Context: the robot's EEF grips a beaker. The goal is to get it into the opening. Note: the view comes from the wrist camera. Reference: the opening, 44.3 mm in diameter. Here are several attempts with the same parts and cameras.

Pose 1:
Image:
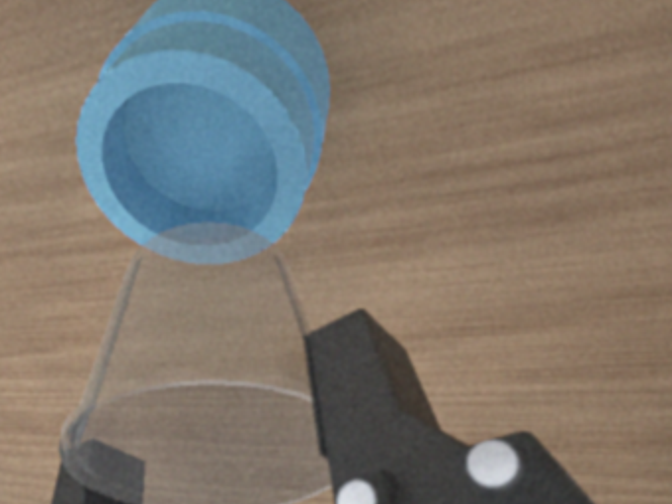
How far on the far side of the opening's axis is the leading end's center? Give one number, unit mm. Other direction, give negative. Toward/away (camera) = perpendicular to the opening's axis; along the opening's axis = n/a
4.7

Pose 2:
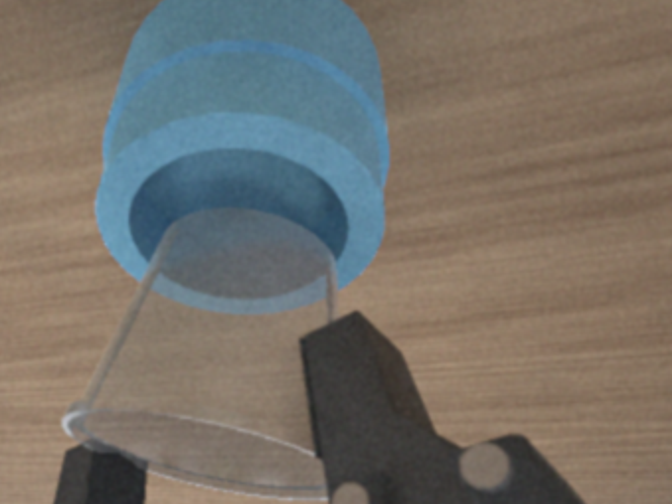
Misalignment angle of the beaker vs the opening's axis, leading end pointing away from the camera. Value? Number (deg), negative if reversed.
-7
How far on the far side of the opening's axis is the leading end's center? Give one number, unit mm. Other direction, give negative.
4.2

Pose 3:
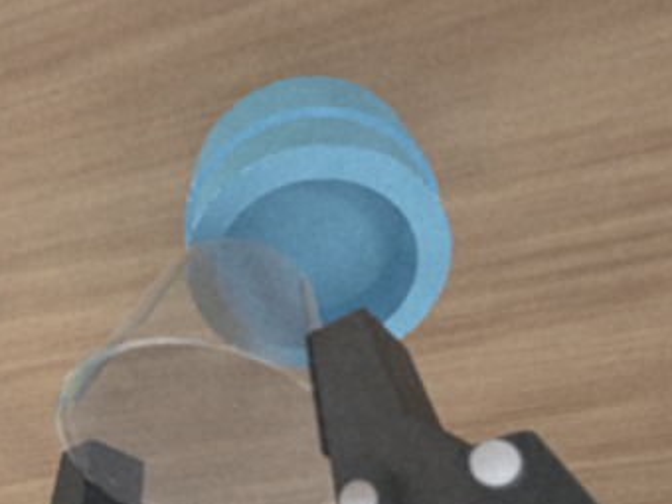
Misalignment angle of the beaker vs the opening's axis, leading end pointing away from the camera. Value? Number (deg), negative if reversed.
-1
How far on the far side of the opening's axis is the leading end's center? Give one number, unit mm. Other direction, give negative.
5.0

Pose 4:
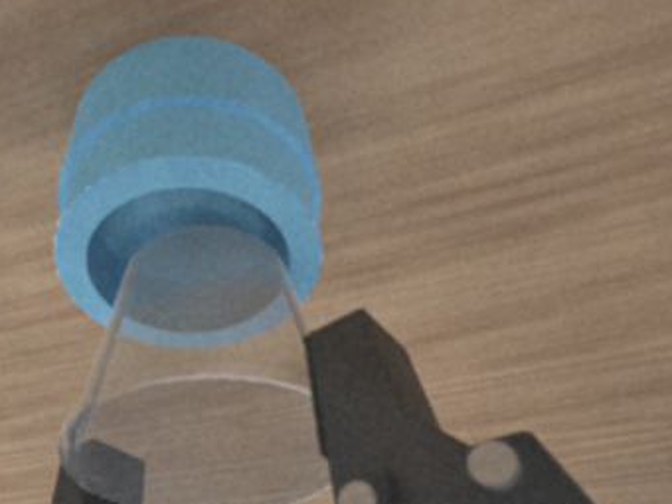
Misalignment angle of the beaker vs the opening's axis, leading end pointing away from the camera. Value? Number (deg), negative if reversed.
2
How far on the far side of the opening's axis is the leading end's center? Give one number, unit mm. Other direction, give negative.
3.4

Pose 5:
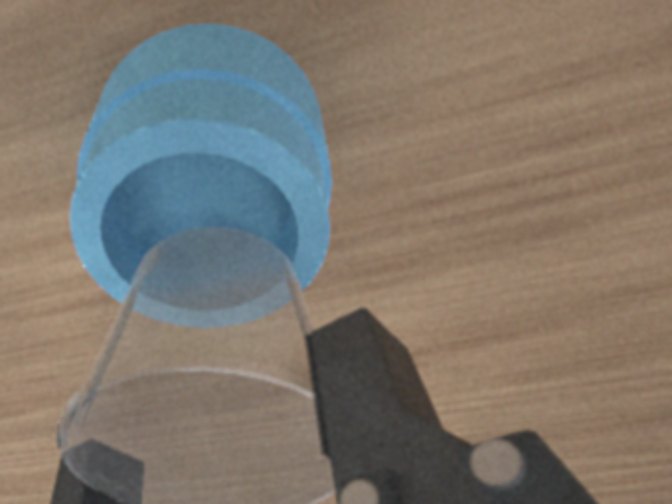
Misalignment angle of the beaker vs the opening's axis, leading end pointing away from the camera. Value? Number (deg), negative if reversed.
0
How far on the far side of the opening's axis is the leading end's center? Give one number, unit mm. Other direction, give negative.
6.4
